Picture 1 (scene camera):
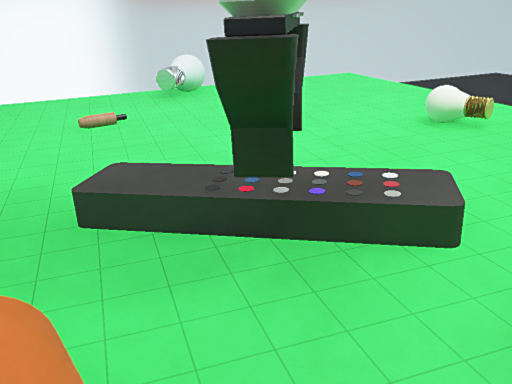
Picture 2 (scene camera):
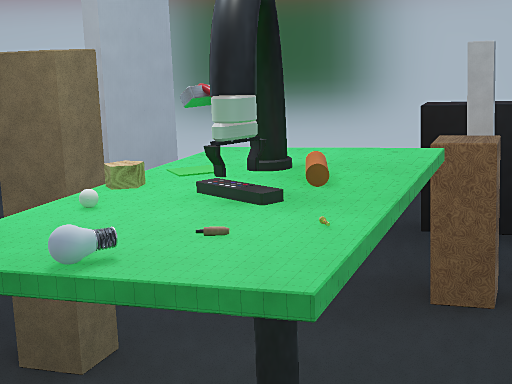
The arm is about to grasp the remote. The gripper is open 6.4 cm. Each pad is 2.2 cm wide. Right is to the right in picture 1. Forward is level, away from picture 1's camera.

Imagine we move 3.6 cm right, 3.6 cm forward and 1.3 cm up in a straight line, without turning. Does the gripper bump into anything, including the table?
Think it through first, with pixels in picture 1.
Path of the gripper's tip: (273, 148) to (341, 101)
Height above the table: 3.6 cm to 4.9 cm
Nothing is in the way.
Answer: No.
